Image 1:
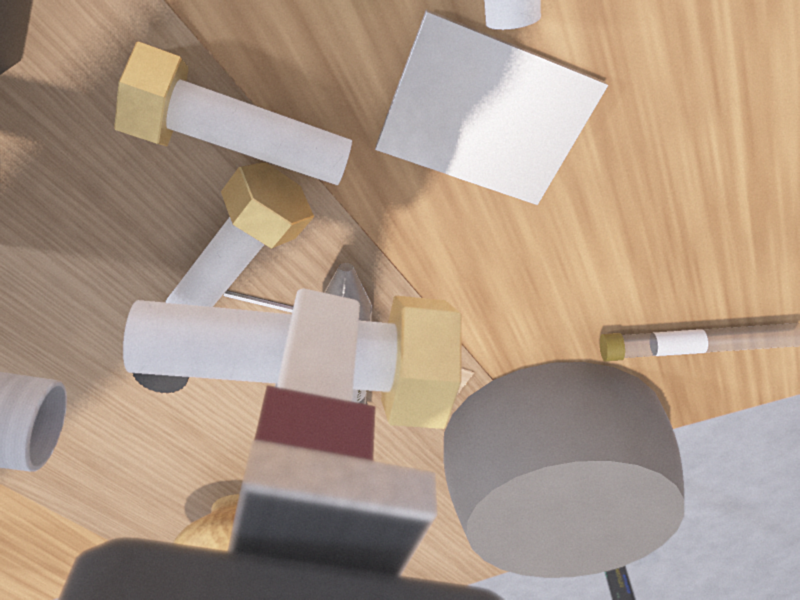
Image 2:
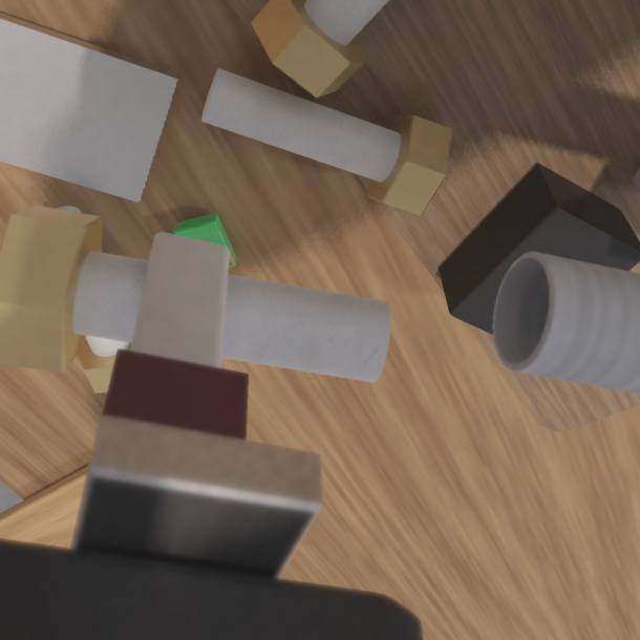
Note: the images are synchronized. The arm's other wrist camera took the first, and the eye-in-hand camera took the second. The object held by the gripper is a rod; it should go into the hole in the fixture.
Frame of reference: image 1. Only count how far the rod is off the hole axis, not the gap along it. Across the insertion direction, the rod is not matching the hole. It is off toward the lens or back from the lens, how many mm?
Toward the lens, 12.1 mm.
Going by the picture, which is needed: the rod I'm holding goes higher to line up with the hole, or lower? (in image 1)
lower
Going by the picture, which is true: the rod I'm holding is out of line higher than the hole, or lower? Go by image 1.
higher
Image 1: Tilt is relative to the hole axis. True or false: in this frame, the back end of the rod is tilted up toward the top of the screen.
True
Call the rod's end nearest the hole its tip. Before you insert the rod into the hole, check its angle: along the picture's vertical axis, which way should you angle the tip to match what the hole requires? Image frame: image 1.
Up
